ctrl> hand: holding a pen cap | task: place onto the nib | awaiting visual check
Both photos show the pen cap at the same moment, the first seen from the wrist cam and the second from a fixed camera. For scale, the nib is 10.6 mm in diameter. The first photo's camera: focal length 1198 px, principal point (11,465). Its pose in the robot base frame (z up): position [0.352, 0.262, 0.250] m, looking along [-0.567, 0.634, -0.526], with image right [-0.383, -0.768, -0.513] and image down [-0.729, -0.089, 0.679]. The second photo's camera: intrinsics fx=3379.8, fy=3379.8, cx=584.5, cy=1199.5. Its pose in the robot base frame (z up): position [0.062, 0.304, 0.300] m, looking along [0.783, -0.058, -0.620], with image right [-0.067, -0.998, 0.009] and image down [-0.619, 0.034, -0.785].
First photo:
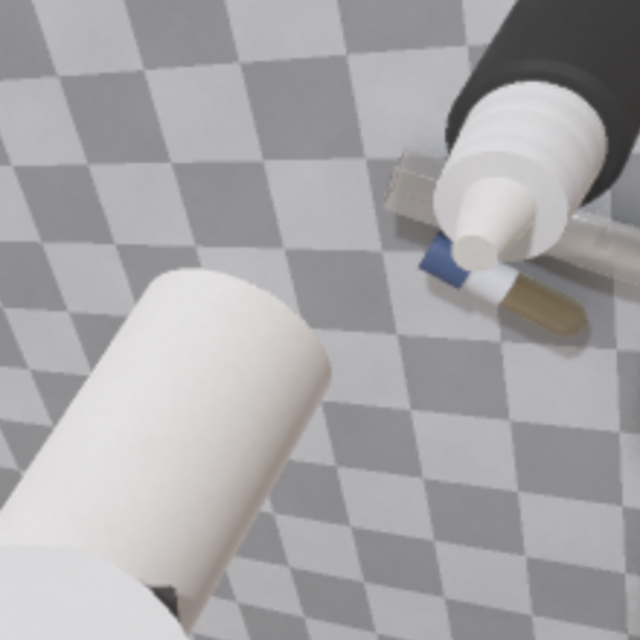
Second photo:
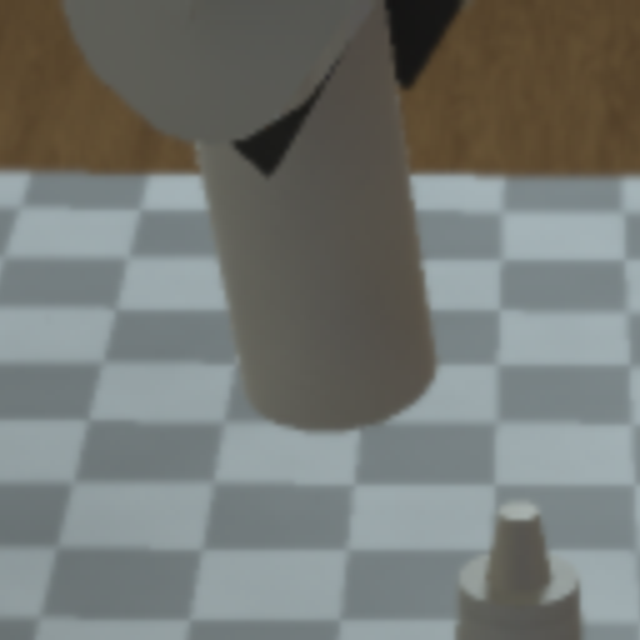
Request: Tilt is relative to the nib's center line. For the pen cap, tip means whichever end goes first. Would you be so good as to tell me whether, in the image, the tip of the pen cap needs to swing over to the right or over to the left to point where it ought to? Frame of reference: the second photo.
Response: It needs to swing 6° over to the left.
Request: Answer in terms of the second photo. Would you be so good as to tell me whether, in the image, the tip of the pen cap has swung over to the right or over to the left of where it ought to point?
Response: It has swung 6° over to the right.
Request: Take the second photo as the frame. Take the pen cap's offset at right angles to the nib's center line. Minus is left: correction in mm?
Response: 14 mm
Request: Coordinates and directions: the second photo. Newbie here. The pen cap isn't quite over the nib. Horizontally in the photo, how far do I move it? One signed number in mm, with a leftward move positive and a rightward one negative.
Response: -14 mm
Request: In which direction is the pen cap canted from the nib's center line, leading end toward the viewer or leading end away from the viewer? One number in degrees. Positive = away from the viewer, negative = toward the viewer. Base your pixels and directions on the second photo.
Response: 10
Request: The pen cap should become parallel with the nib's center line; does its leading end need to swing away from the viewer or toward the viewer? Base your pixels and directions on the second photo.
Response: toward
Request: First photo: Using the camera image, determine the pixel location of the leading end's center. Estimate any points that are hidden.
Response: (237,338)
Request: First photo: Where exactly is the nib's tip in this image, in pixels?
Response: (474,253)
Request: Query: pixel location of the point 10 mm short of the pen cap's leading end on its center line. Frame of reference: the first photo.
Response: (171,445)
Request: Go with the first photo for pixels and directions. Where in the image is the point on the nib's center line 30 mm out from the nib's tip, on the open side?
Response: (313,558)
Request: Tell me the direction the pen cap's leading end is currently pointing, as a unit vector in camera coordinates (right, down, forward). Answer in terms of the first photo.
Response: [0.52, -0.78, 0.35]
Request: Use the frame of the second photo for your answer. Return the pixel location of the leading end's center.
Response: (340,376)
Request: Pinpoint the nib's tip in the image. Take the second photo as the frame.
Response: (518,511)
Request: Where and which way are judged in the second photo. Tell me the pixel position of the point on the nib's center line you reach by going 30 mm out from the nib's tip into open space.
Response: (517,134)
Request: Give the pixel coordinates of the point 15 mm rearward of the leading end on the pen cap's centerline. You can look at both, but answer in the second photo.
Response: (311,202)
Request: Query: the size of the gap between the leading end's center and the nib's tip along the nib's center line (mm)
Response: 11
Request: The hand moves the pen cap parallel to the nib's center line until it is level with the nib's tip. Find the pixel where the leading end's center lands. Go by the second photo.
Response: (345,510)
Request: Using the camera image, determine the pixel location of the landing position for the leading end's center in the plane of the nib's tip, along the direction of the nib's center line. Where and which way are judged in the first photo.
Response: (296,248)
